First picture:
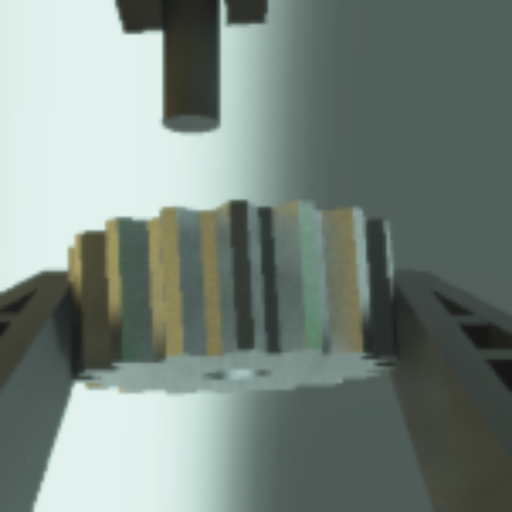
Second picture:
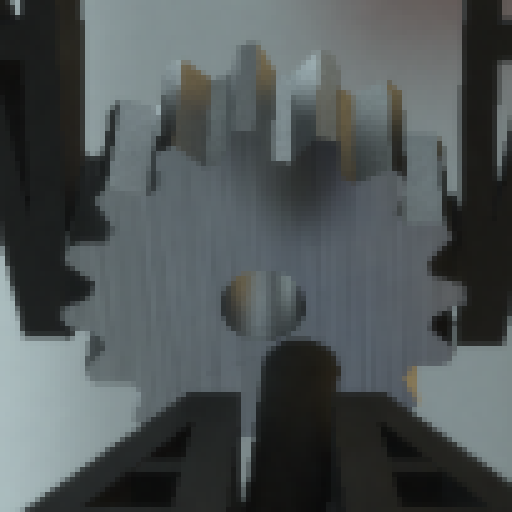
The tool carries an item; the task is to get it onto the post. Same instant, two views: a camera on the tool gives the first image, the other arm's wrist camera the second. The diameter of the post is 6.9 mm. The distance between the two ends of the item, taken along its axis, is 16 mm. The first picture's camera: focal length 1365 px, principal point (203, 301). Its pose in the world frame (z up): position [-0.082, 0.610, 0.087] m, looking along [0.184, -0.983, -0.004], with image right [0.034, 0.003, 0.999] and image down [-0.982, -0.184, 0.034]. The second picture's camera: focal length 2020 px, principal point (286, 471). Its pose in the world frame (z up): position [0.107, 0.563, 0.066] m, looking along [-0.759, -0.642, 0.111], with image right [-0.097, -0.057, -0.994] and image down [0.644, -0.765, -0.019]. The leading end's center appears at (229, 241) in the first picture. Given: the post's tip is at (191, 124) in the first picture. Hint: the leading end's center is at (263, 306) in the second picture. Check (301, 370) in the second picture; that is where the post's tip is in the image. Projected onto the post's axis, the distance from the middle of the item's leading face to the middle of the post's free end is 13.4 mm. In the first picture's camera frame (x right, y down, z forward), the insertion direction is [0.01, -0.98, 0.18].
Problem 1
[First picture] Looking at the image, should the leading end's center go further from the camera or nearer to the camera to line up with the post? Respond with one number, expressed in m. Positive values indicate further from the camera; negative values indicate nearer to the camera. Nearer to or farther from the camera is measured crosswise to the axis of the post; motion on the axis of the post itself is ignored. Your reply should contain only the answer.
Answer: -0.0027
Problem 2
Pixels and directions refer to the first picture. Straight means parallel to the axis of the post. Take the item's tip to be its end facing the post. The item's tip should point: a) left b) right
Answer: b
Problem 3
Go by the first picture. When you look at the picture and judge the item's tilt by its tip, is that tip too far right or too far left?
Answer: The tip is too far left.
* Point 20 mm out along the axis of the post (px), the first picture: (189, 292)
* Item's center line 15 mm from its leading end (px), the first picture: (236, 368)
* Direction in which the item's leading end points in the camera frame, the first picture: [-0.05, -0.98, 0.18]
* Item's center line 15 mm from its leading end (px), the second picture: (266, 218)
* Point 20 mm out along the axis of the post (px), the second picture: (314, 242)
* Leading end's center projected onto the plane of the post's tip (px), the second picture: (251, 394)
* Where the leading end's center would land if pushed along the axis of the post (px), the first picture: (229, 132)
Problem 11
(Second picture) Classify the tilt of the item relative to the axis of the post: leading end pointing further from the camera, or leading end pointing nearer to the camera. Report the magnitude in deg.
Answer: Nearer, 1 degree
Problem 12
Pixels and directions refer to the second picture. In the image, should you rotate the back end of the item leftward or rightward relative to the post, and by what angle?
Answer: Rightward, 3°
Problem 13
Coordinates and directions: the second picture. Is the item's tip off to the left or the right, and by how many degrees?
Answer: The right, 3°
